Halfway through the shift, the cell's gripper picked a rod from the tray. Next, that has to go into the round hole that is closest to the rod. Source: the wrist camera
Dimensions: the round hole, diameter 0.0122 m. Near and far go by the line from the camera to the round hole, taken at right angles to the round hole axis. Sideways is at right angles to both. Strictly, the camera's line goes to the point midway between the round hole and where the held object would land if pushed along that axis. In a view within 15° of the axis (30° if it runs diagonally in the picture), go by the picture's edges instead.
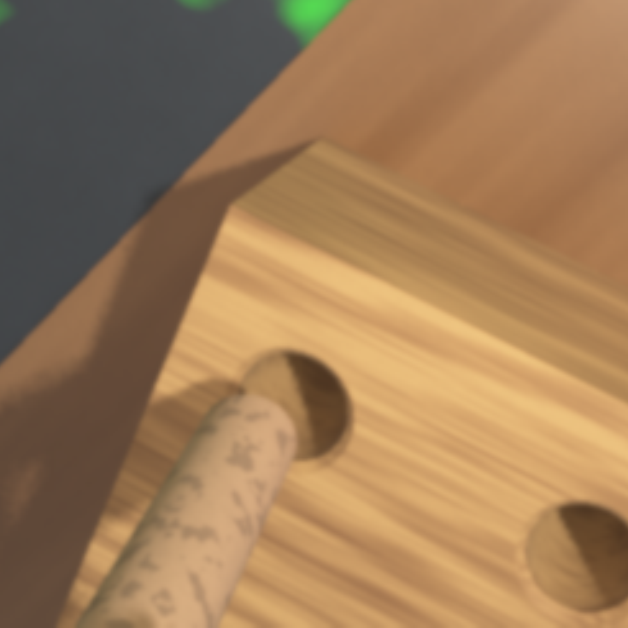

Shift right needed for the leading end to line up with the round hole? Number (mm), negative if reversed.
1.5
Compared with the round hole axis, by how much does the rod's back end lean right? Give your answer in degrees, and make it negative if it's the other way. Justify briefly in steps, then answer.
Leading end at (248, 439)
20 mm back along its center line: (180, 568)
If it were straight, that would be at (154, 556)
The difference has a component of 27.6 px right
At about 12.15 px/mm, that's 27.6 / 12.15 = 2.3 mm
Its back end leans asin(2.3 / 20) = 7° that way, so its leading end points left
=> 7
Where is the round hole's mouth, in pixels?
(288, 411)
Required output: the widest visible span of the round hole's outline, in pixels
116
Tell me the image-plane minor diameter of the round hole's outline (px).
103
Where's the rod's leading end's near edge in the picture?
(275, 404)
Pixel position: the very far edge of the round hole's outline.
(257, 452)
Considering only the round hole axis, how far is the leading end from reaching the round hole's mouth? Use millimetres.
7.9 mm
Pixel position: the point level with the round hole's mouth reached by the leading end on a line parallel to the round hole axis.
(277, 403)
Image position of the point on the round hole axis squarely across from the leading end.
(260, 448)
